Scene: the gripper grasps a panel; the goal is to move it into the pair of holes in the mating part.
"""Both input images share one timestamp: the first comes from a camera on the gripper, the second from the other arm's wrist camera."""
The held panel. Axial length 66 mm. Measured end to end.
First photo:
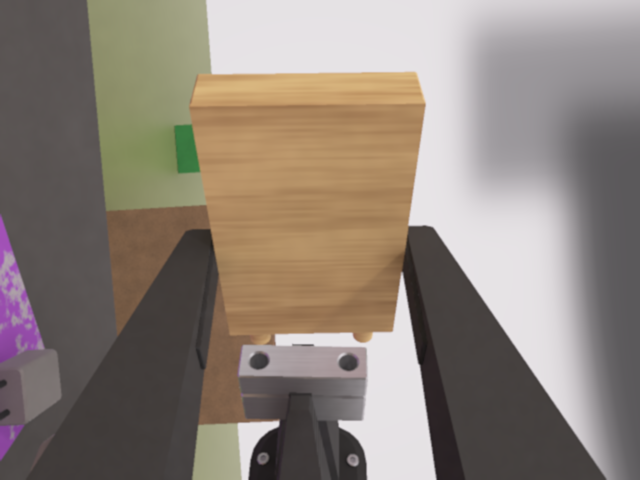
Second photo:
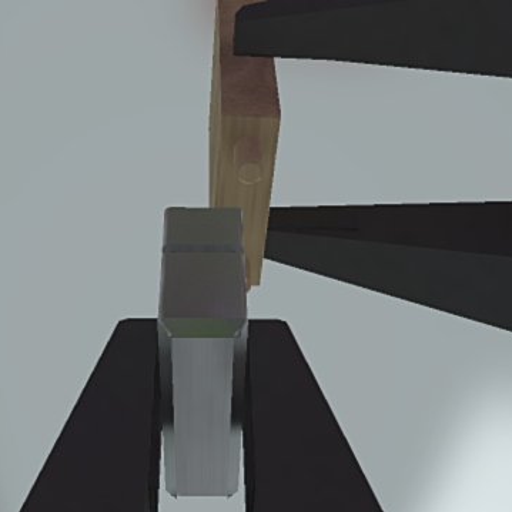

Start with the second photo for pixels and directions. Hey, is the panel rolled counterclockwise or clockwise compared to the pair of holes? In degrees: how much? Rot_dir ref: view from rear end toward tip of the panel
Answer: Counterclockwise, 3 deg
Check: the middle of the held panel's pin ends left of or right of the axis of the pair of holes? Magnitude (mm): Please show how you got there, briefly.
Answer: Tip at (243, 234), pair of holes at (202, 301)
Gap along the axis ≈ 20.2 mm
Pushed straight in, it lands at (247, 314)
Its miss has a component of 44.7 px right
Scale that way ≈ 6.61 px/mm
Offset = 44.7 / 6.61 = 6.8 mm
Final answer: Right, 6.8 mm
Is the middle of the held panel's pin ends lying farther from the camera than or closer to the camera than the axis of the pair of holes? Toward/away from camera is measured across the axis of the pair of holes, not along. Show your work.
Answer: The second photo: tip at (243, 234), pair of holes at (202, 301)
The first photo: tip at (311, 337), pair of holes at (303, 361)
Let g be the gap along the axis, d the offset away from the second photo's camera, and s the offset to the right in the second photo
s ≈ 6.8 mm
In the second photo it looks 11.5 mm out along the axis: 0.67 g - 0.74 d + 0.03 s = 11.5
In the first photo it looks 2.2 mm across the axis (right is positive): 0.99 d - 0.11 s = 2.2
Solving: g = 20.1 mm, d = 3.0 mm
Final answer: Farther
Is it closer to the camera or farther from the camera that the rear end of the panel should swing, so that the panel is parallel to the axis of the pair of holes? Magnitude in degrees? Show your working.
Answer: Tip at (243, 234)
50 mm back along its center line: (235, 91)
If it were straight, that would be at (236, 91)
The difference has a component of 0.0 px farther from the camera
At about 4.35 px/mm, that's 0.0 / 4.35 = 0.0 mm
Its rear end leans asin(0.0 / 50) = 0° that way
Final answer: 0 deg
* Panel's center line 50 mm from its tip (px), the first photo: (309, 169)
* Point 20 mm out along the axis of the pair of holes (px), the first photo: (301, 314)
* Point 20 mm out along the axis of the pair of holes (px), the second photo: (203, 221)
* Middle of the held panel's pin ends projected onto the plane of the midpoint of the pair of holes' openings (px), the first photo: (312, 383)
